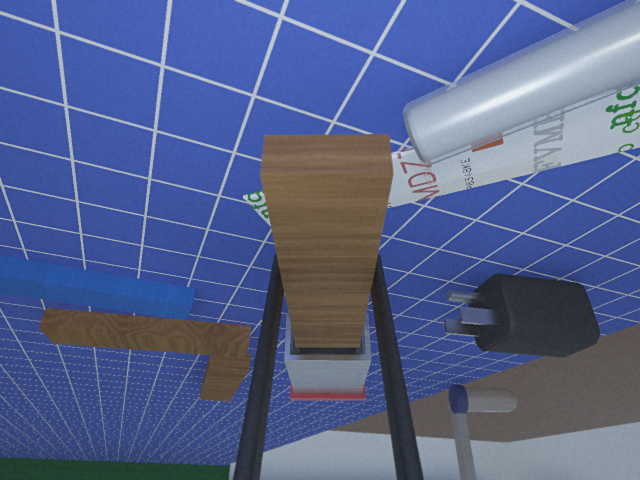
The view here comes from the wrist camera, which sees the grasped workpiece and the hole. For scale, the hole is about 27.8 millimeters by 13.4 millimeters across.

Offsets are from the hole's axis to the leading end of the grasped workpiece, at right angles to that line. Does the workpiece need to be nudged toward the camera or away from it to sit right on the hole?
Away from it
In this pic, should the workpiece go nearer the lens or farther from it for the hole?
Farther
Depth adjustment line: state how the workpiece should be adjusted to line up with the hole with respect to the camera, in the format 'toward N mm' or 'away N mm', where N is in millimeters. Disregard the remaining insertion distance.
away 0.9 mm
